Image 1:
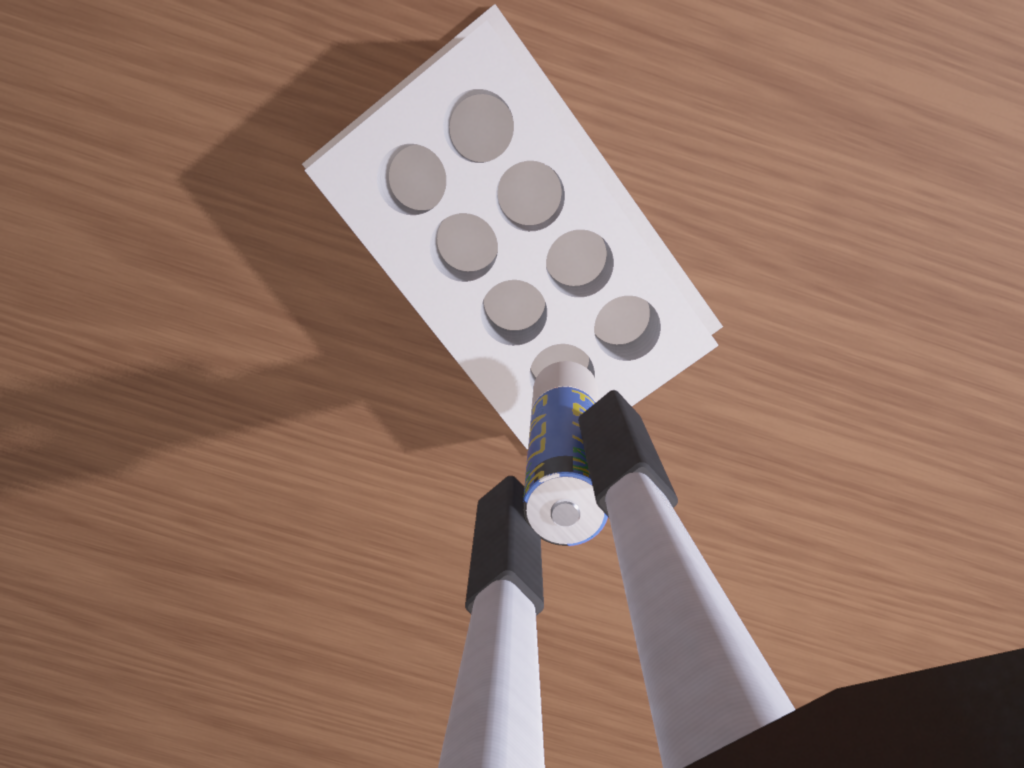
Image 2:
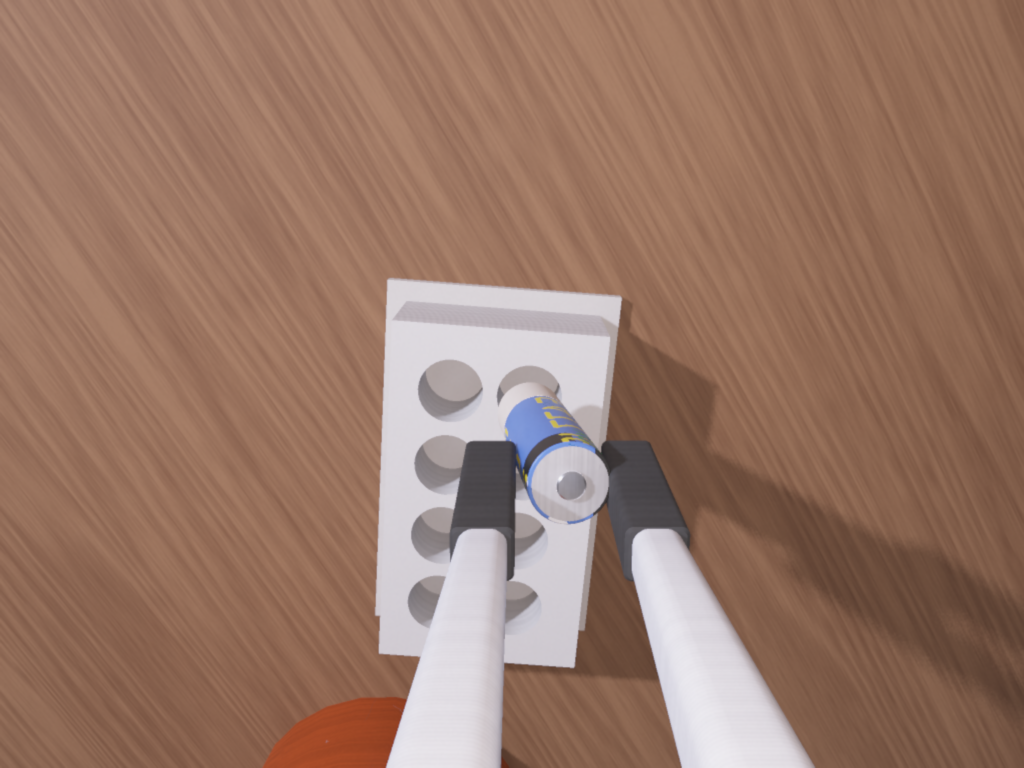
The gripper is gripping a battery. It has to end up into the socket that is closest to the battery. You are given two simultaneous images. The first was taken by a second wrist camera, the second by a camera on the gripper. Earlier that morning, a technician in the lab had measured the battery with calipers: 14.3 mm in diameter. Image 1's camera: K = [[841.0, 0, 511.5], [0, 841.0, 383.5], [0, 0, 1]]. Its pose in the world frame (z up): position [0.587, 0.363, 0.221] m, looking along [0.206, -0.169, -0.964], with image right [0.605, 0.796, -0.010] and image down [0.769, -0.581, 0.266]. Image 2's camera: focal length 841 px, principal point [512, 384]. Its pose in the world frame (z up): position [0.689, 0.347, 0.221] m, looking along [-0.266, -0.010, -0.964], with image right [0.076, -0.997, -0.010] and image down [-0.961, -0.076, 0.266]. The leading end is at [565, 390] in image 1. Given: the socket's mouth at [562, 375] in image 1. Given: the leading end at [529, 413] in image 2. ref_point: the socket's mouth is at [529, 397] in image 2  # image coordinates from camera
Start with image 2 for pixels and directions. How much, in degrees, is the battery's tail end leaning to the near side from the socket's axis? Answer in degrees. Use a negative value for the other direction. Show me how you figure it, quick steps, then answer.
Leading end at [529, 413]
50 mm back along its center line: [570, 484]
If it were straight, that would be at [532, 504]
The difference has a component of 18.0 px to the near side
At about 5.64 px/mm, that's 18.0 / 5.64 = 3.2 mm
Its tail end leans asin(3.2 / 50) = 4° that way, so its leading end points to the far side
=> 4
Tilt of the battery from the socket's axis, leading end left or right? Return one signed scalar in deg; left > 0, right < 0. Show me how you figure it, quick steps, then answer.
Leading end at [529, 413]
50 mm back along its center line: [570, 484]
If it were straight, that would be at [532, 504]
The difference has a component of 38.5 px right
At about 6.08 px/mm, that's 38.5 / 6.08 = 6.3 mm
Its tail end leans asin(6.3 / 50) = 7° that way, so its leading end points left
=> 7
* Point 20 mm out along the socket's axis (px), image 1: [566, 399]
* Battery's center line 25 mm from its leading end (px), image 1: [565, 442]
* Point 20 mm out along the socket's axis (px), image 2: [530, 423]
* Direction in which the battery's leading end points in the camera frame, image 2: [-0.11, -0.20, 0.97]
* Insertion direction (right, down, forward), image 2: [0.01, -0.27, 0.96]
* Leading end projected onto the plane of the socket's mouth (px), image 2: [528, 397]
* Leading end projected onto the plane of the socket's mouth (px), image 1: [562, 375]
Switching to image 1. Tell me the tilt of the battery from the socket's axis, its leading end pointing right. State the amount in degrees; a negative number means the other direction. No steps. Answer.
4
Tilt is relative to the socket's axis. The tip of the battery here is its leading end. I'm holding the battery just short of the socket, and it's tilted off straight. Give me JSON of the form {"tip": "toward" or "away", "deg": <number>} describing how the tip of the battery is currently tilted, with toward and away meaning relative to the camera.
{"tip": "toward", "deg": 7}
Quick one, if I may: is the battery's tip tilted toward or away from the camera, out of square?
Toward
